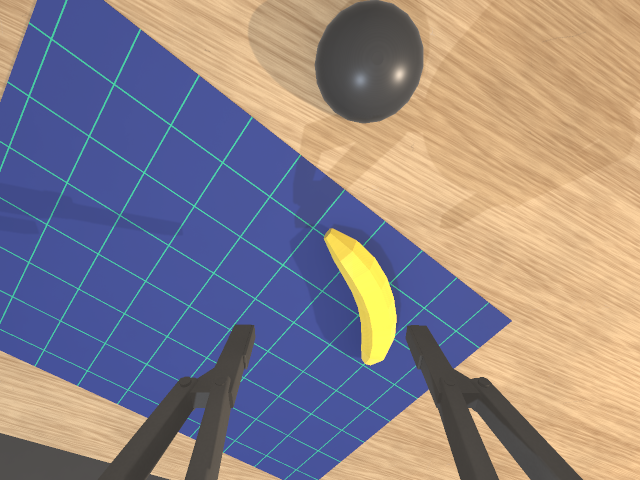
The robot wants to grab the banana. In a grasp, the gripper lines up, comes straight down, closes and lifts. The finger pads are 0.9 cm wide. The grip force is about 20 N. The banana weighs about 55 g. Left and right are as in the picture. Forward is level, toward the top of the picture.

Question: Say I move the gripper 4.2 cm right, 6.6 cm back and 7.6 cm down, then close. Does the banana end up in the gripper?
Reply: Yes.

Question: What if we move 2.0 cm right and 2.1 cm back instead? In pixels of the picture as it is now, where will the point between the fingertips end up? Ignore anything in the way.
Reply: [363, 359]

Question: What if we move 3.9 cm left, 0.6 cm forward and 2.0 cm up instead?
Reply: [253, 348]

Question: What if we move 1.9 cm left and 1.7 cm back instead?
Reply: [298, 355]

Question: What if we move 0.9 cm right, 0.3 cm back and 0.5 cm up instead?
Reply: [346, 342]

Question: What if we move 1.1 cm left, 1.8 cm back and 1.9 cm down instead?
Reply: [311, 334]

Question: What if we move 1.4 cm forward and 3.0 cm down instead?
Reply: [329, 281]

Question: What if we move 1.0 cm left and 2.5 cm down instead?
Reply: [313, 306]

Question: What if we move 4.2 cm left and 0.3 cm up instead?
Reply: [254, 335]
